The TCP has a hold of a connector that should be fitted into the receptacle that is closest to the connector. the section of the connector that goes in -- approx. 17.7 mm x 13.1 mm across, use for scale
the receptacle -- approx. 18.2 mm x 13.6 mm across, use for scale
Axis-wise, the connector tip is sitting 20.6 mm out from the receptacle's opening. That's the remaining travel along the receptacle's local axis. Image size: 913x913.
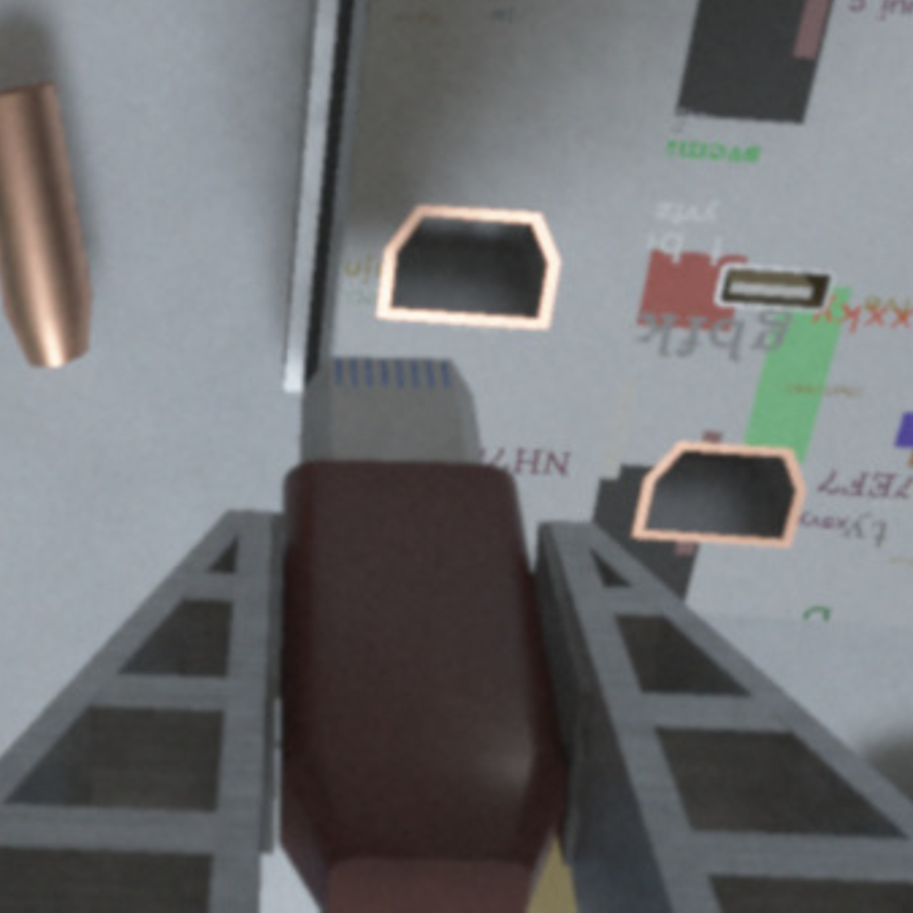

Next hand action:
Tilt the connector's back end 8° closer to the camera, pivoting on its leading end. Roll it 3° clockwise, as seen from its back end. Move the connector 11.4 mm right. Then push it straight in.
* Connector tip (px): (386, 400)
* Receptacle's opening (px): (470, 267)
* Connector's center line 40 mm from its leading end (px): (421, 821)
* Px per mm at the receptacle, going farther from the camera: 7.1
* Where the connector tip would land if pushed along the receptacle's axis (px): (375, 280)
